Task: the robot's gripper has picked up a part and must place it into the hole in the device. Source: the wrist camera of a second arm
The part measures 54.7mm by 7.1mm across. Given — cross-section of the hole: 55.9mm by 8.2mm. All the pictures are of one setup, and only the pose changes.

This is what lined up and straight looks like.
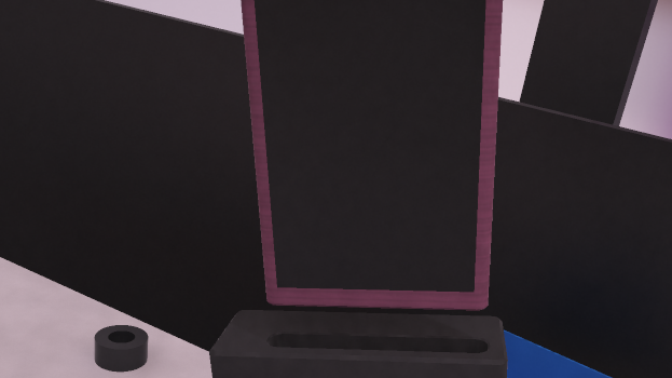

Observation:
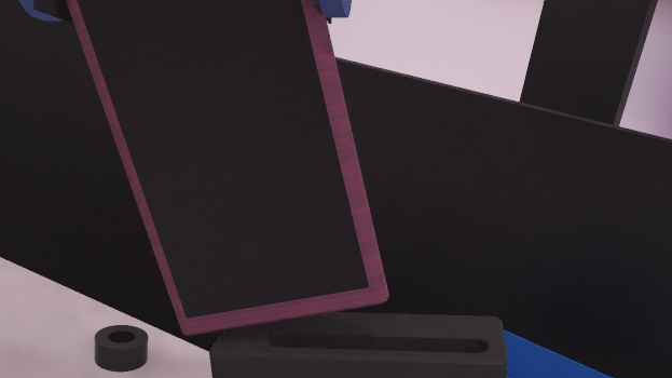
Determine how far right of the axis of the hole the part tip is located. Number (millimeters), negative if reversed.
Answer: -23.1

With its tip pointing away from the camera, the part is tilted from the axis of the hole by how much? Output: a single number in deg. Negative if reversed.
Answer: -3

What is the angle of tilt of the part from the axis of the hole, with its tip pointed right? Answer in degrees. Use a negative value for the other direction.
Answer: +11

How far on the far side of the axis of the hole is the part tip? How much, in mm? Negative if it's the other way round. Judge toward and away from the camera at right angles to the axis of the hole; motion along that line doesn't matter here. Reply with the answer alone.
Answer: +5.0

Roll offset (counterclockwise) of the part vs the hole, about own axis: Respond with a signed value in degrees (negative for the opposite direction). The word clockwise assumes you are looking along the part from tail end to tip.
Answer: 0
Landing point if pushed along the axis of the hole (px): (286, 338)
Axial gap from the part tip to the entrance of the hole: 6.2 mm

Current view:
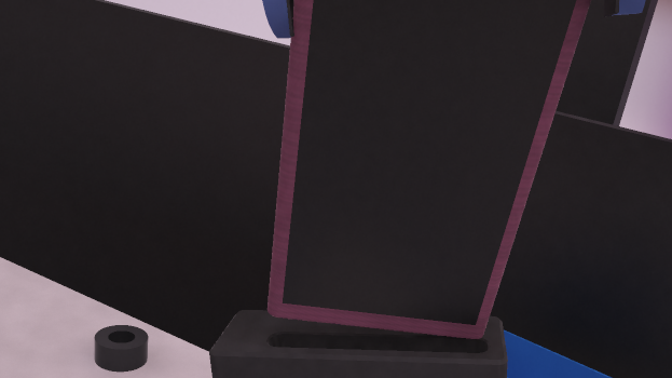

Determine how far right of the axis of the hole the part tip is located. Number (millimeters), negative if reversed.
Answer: +0.1

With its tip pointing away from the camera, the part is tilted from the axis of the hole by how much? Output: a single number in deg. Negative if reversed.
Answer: +13

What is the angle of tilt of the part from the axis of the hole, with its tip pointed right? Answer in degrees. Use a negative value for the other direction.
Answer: -10

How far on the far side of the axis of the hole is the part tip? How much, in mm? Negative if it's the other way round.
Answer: +0.4

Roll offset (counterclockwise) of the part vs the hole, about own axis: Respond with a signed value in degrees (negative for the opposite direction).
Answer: +8
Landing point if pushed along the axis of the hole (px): (377, 341)
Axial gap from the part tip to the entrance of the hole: 5.5 mm

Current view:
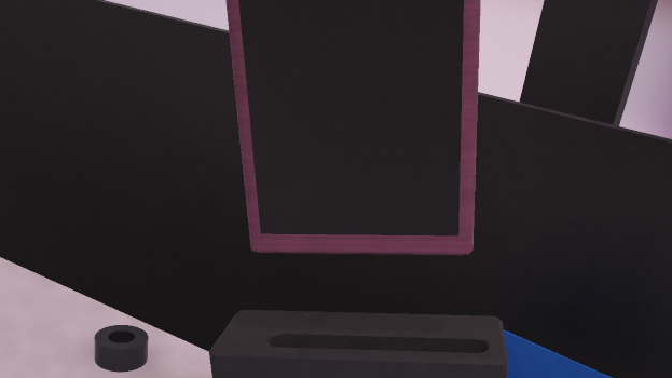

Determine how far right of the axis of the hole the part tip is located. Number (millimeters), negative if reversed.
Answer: -3.5

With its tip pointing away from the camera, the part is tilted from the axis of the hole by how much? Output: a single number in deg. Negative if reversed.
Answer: 0

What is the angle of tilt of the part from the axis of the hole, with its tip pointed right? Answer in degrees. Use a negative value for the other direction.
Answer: 0

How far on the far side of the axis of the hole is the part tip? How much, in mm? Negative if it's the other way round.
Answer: +4.3

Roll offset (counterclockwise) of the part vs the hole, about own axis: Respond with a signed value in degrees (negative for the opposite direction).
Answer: 0
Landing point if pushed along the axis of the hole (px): (363, 334)
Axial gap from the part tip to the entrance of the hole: 23.2 mm
